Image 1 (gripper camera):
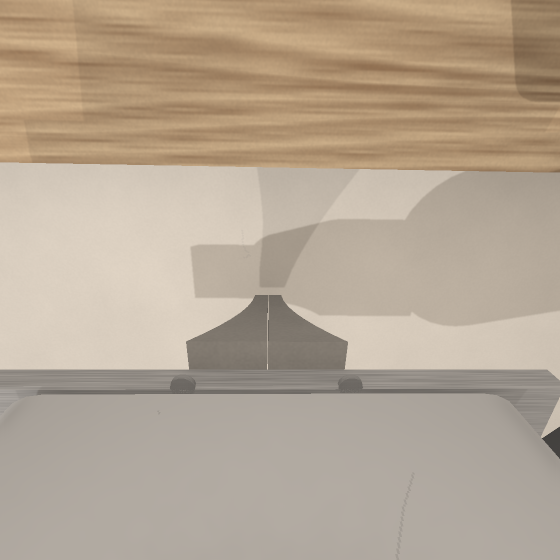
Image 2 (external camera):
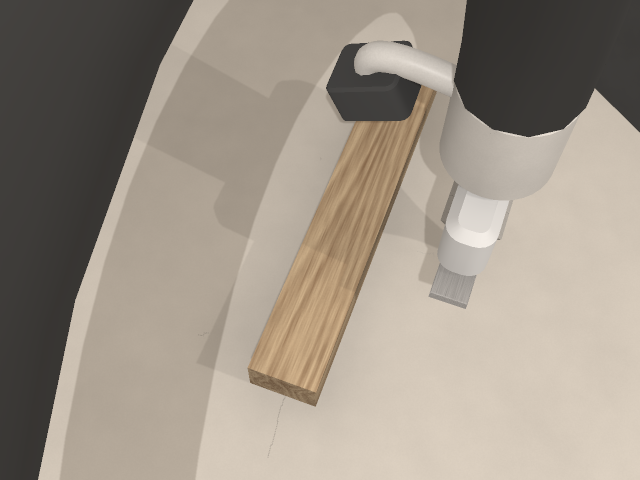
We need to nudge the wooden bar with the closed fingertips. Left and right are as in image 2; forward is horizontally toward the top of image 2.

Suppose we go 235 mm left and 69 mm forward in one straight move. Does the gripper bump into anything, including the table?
Yes.
